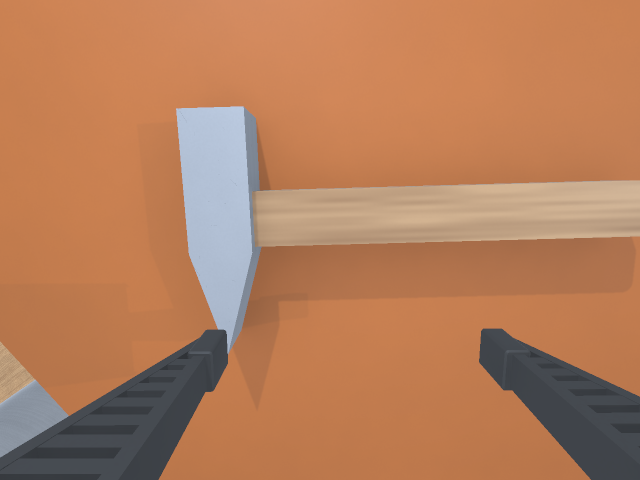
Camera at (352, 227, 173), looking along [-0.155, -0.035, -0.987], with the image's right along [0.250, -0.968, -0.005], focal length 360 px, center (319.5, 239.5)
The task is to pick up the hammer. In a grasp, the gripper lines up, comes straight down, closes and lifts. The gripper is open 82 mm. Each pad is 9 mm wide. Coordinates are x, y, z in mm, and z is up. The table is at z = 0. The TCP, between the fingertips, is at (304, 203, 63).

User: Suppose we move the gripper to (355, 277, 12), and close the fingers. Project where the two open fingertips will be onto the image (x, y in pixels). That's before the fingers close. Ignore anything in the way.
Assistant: (116, 147) and (304, 145)

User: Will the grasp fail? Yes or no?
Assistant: No
